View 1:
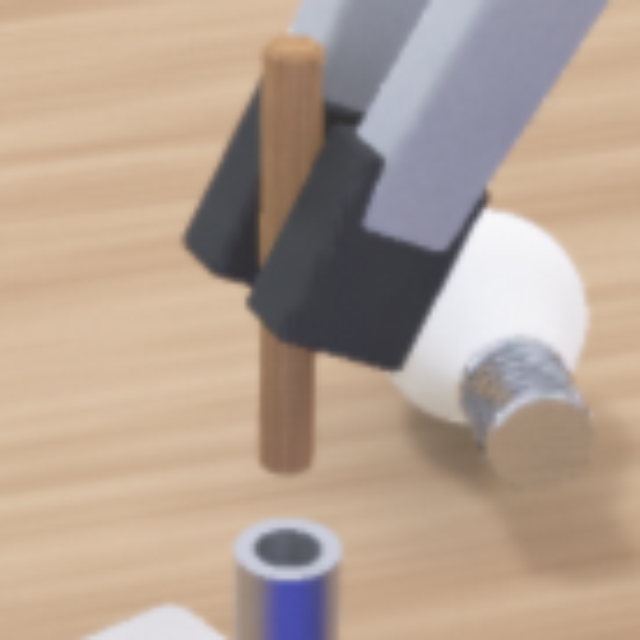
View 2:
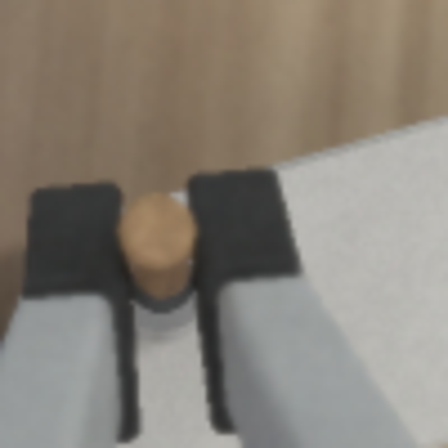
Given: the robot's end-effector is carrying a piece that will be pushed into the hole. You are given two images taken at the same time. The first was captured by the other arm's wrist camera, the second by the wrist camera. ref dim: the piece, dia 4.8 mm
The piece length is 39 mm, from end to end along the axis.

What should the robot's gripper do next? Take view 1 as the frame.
It's lined up and straight, so push it straight in.
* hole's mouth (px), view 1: [287, 548]
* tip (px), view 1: [285, 464]
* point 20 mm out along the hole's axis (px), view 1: [291, 349]
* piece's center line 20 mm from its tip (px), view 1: [289, 258]
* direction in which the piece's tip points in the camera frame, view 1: [0.00, 0.85, 0.52]
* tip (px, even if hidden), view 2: [161, 269]
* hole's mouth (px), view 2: [161, 278]
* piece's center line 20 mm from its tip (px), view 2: [159, 251]
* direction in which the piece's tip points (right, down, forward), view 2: [0.07, 0.14, 0.99]
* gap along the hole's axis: 9 mm
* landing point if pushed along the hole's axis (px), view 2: [162, 275]
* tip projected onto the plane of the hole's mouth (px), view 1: [284, 548]
